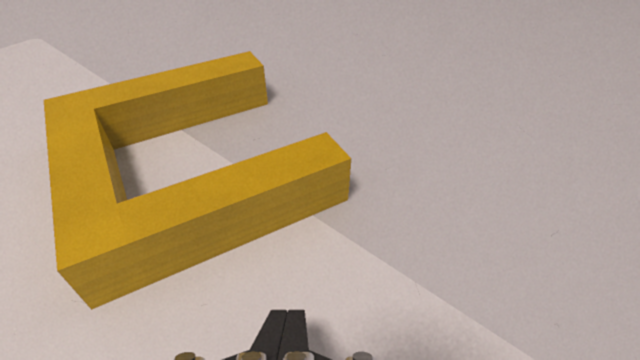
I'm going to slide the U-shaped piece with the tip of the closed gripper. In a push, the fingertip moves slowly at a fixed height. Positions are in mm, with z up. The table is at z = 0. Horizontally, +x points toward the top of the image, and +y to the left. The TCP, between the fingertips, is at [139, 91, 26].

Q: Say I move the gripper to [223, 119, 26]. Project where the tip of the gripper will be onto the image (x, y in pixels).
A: [242, 161]

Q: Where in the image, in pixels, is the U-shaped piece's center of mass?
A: [167, 155]

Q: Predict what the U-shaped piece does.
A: It slides, and turns counterclockwise by about 10° (seen from above).
